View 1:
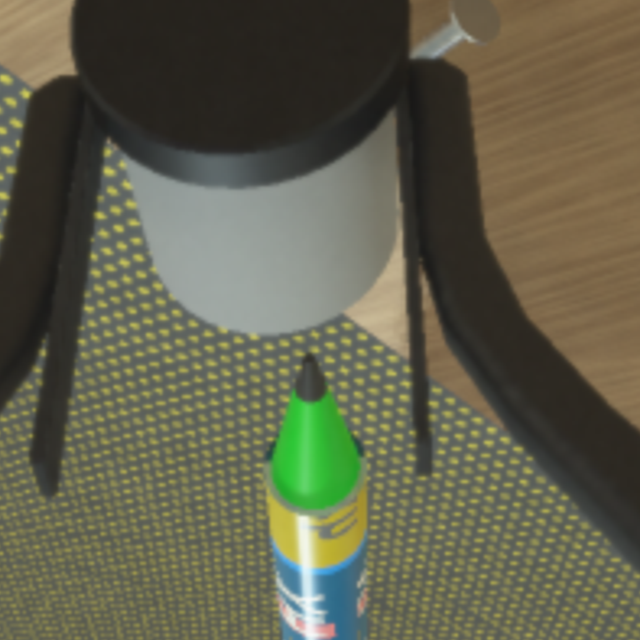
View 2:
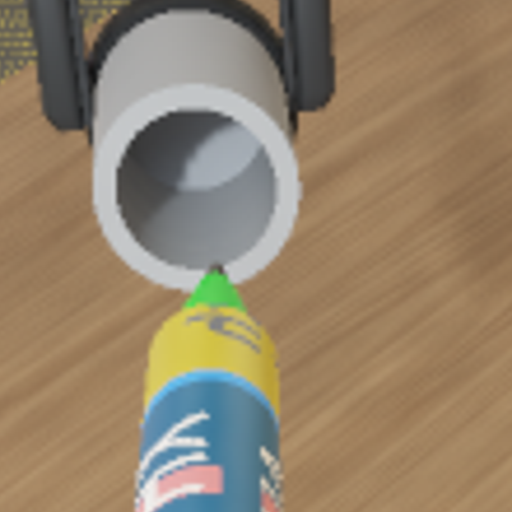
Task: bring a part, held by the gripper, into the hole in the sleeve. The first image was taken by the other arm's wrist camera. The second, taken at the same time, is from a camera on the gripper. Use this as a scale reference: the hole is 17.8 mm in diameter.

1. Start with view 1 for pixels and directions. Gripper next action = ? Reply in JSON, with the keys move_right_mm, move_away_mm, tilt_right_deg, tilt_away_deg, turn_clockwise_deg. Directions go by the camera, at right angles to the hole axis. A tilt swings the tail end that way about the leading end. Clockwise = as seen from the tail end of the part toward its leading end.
{"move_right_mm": -1.4, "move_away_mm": 1.7, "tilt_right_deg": 3, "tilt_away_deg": 2, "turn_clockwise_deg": 0}
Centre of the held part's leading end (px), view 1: (309, 357)
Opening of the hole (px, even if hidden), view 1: (273, 219)
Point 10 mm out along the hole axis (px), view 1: (282, 274)
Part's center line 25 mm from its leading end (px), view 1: (315, 465)
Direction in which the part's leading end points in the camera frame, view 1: [0.01, -0.67, -0.74]
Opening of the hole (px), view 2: (196, 191)
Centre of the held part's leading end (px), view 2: (216, 267)
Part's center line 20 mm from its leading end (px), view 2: (213, 344)
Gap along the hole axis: 24.9 mm
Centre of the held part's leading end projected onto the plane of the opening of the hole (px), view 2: (209, 176)
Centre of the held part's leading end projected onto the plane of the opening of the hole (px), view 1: (290, 233)
